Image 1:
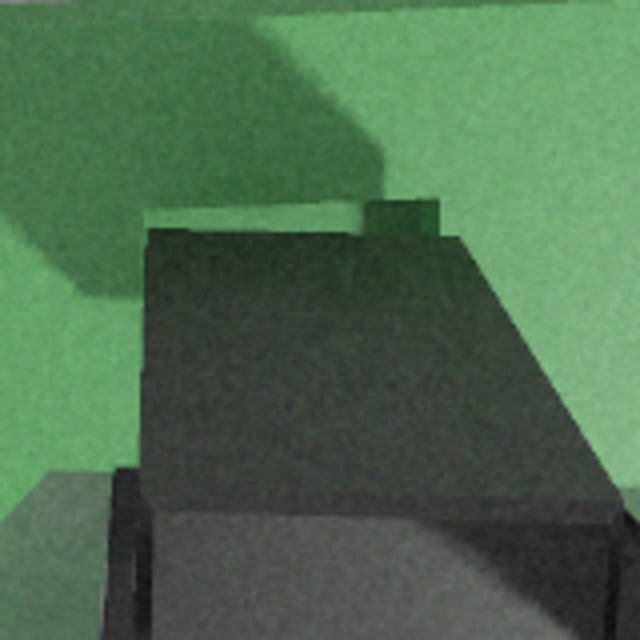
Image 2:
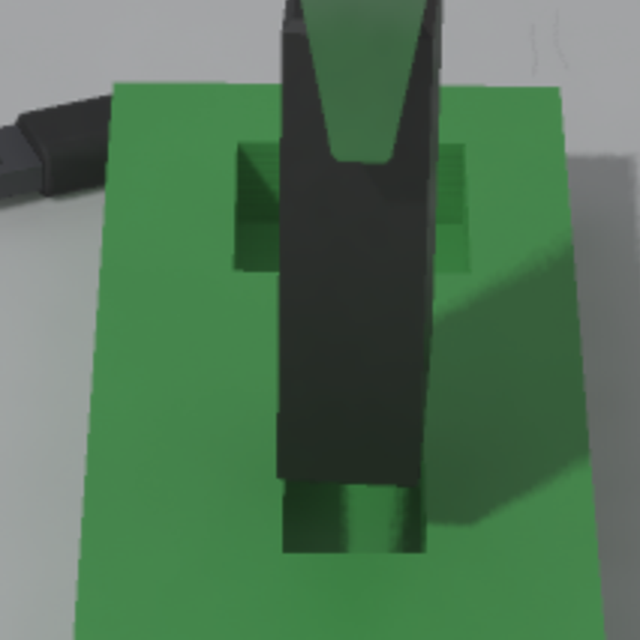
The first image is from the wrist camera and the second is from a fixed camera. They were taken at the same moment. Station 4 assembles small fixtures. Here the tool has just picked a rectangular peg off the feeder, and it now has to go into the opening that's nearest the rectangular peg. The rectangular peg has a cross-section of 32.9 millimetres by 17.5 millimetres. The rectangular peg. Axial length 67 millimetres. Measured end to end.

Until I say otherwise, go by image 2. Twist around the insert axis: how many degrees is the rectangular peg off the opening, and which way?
4°, clockwise
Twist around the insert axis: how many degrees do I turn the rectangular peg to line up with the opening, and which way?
4°, counterclockwise
